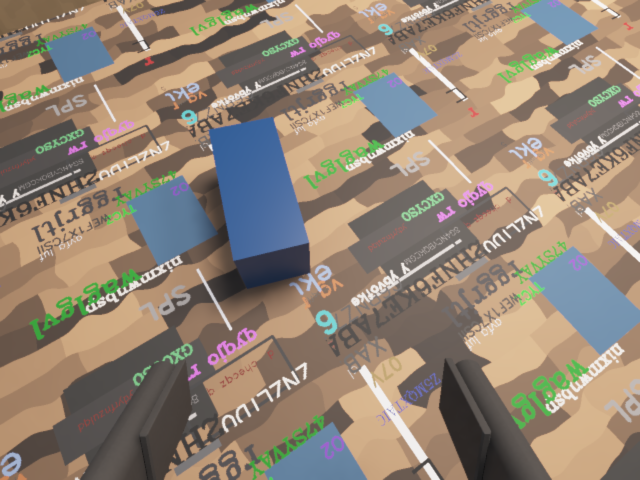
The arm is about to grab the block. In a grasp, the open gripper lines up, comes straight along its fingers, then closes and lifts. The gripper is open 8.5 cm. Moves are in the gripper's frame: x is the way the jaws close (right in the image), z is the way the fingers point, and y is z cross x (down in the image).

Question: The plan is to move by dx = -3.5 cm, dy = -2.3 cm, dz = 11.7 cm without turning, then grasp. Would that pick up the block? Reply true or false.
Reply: true

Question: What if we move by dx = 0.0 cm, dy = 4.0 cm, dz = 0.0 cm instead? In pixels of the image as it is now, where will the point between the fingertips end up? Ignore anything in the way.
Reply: (316, 473)

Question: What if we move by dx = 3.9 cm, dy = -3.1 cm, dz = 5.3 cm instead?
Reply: (402, 243)
